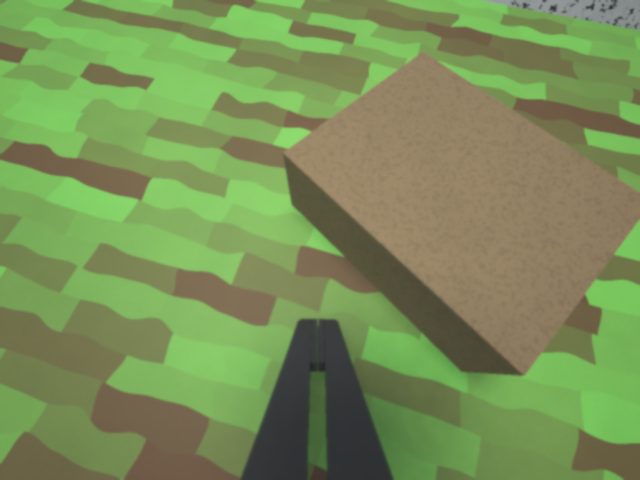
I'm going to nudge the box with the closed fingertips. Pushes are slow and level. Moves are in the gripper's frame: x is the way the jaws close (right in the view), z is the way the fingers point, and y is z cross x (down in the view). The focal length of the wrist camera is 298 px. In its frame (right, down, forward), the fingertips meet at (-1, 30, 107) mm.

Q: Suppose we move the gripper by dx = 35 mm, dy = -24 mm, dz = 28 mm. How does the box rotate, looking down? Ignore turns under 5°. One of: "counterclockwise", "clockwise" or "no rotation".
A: no rotation
